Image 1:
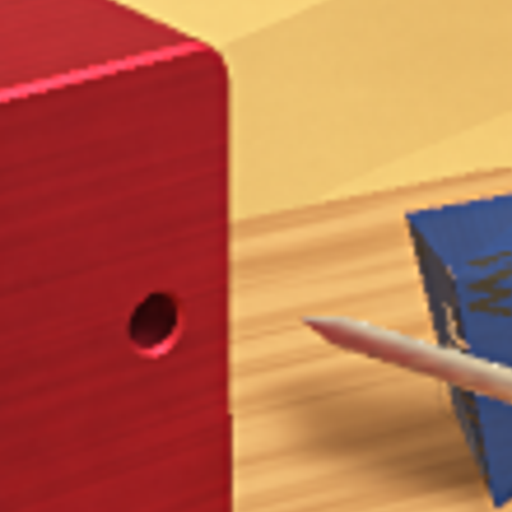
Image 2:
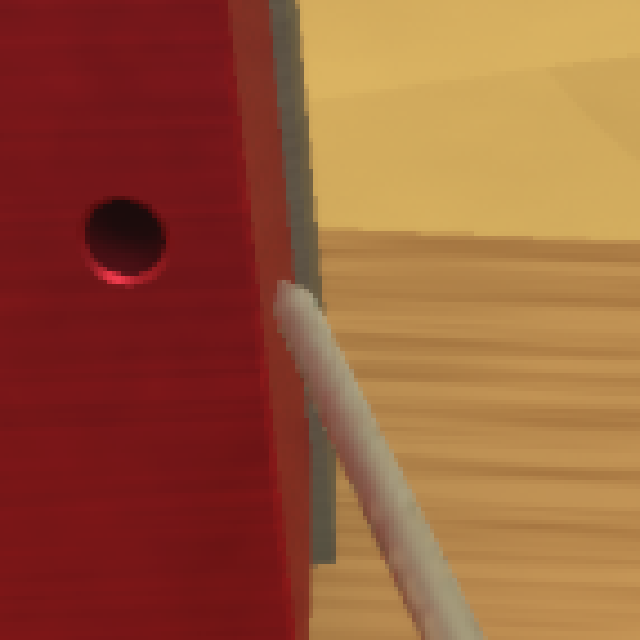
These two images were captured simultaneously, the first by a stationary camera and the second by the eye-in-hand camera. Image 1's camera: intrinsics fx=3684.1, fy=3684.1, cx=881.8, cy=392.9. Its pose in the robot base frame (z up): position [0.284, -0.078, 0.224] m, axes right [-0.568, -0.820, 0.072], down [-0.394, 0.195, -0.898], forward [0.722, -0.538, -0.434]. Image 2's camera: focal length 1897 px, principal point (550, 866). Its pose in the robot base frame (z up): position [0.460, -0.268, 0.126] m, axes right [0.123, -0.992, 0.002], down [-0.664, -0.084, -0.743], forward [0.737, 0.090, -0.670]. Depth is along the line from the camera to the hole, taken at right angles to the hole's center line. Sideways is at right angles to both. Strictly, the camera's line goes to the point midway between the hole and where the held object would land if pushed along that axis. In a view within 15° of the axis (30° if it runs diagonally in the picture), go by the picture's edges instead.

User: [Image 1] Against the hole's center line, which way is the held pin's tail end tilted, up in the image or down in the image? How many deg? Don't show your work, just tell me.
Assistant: Up, 8°

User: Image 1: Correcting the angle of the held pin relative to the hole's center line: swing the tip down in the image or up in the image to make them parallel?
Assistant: Up

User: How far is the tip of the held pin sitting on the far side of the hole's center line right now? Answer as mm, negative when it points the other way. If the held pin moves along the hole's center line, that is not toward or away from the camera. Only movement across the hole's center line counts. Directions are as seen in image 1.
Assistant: +9.7

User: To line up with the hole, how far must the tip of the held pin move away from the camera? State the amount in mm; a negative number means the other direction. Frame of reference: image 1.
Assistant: -9.7

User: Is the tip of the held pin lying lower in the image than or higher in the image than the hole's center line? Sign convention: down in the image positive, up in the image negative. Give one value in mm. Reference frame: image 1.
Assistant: -7.3

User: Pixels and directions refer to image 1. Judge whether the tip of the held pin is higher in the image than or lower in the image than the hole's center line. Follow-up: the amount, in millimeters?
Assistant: Higher, 7.3 mm

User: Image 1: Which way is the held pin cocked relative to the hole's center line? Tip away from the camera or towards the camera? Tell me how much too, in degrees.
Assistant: Towards, 9°

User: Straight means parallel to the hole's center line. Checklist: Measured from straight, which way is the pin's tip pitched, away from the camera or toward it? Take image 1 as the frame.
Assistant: The tip is pitched 9° toward the camera.

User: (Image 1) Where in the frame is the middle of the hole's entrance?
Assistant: (156, 323)

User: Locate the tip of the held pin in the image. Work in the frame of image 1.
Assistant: (302, 319)

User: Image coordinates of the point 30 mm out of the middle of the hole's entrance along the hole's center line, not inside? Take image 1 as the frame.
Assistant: (348, 428)

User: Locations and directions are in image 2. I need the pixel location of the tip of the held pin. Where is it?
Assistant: (282, 282)

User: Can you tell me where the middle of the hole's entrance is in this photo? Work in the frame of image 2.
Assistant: (124, 241)

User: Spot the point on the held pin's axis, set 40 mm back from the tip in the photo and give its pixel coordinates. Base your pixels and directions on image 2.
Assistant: (411, 553)

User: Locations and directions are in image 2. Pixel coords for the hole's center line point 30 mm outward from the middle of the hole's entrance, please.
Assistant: (87, 436)

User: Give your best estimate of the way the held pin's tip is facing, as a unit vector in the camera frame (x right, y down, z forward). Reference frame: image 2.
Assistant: [-0.29, -0.62, 0.73]

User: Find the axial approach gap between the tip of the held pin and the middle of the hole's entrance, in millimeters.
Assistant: 7.9 mm

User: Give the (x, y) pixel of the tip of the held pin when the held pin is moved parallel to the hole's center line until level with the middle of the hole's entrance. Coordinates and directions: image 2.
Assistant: (284, 237)

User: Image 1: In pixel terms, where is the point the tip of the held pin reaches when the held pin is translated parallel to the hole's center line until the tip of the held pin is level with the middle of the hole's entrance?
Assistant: (253, 293)
